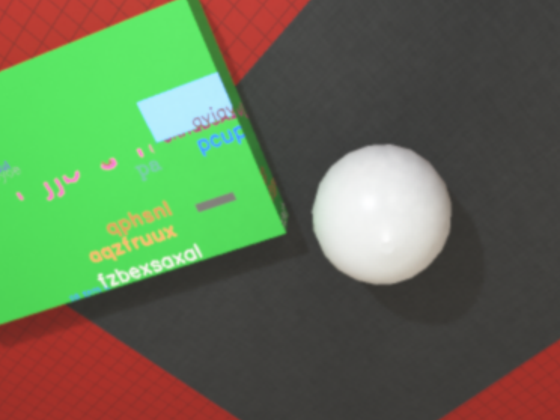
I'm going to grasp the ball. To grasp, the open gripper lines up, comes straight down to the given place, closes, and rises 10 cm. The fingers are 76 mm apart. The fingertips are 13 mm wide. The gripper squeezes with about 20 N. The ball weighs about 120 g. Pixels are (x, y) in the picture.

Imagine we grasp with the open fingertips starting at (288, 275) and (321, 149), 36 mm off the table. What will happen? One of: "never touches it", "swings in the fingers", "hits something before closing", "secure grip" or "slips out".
slips out
